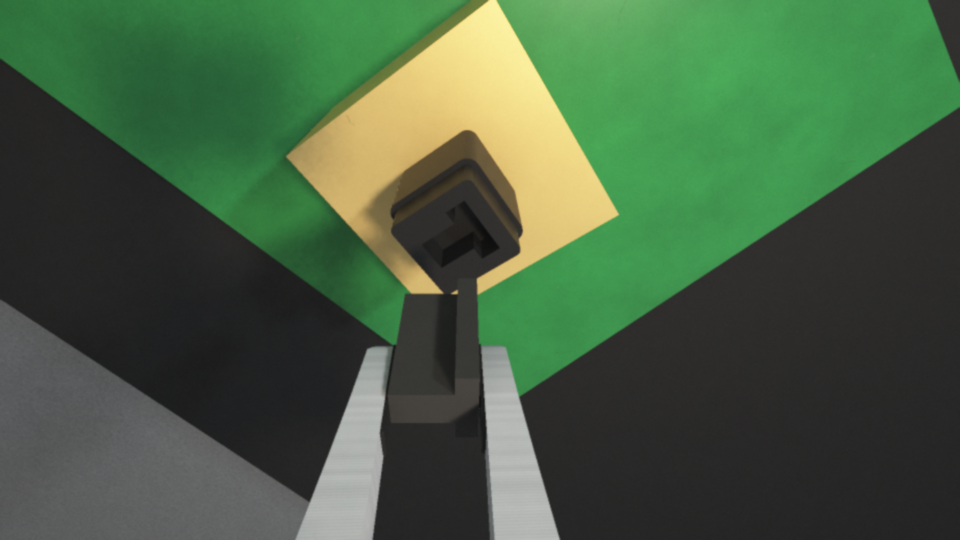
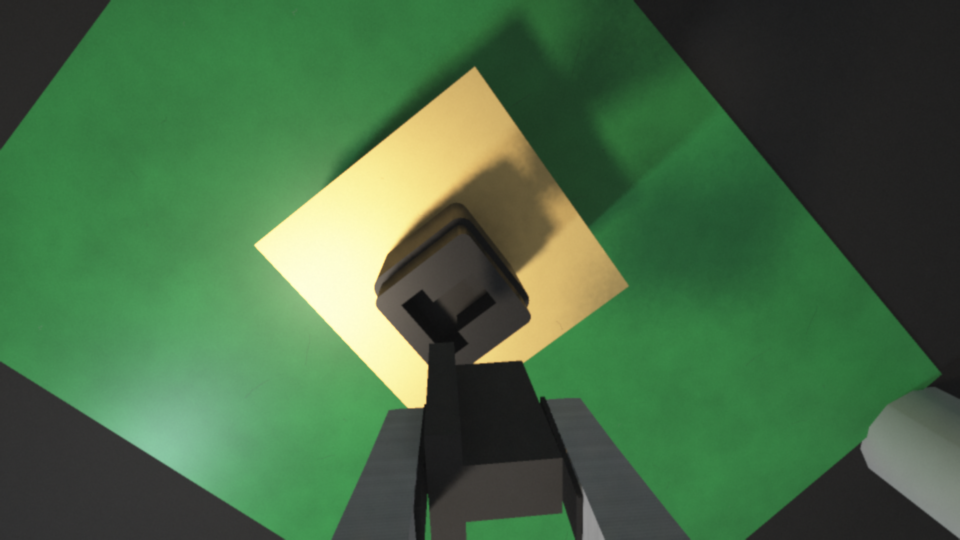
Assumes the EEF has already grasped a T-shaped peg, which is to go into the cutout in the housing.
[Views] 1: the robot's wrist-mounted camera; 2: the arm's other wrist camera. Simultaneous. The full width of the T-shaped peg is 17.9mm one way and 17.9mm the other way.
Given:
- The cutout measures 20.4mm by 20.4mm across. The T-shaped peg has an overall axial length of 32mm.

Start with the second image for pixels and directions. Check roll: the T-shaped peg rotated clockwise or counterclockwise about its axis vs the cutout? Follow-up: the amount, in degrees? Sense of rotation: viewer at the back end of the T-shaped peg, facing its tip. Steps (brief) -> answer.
Across its tip, its midline runs from (432, 386) to (522, 380)
Matched to the cutout, that would run from (441, 410) to (513, 356)
So it's rolled about 35° clockwise
Final answer: 35° clockwise

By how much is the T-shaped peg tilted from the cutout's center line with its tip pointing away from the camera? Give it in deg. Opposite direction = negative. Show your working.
If it were straight, the T-shaped peg would be seen about 29° from end-on
It's seen about 26° from end-on
Its back end leans 29 - 26 = 3° closer to the camera, so its tip points farther from the camera
Final answer: +3

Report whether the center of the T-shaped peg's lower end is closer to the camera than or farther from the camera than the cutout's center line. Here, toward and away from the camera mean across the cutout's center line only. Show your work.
The second image: tip at (477, 383), cutout at (454, 310)
The first image: tip at (441, 306), cutout at (456, 241)
Let g be the gap along the axis, d the offset away from the second image's camera, and s the offset to the right in the second image
s ≈ 3.0 mm
In the second image it looks 14.7 mm out along the axis: 0.35 g + 0.94 d - 0.03 s = 14.7
In the first image it looks 16.9 mm out along the axis: 0.48 g - 0.87 d + 0.1 s = 16.9
Solving: g = 37.7 mm, d = 1.7 mm
Final answer: farther

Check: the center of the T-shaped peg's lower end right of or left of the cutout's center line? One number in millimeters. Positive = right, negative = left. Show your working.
Tip at (477, 383), cutout at (454, 310)
Gap along the axis ≈ 38.1 mm
Pushed straight in, it lands at (466, 315)
Its miss has a component of 11.1 px right
Scale that way ≈ 3.69 px/mm
Offset = 11.1 / 3.69 = 3.0 mm
Final answer: +3.0
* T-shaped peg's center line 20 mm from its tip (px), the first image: (437, 364)
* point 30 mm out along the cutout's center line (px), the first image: (454, 293)
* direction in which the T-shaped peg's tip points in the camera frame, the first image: [-0.02, -0.57, 0.82]
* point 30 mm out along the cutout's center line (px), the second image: (459, 359)
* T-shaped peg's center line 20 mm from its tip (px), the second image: (487, 439)
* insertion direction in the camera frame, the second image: [-0.09, -0.27, 0.96]
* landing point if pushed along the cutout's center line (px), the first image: (446, 236)
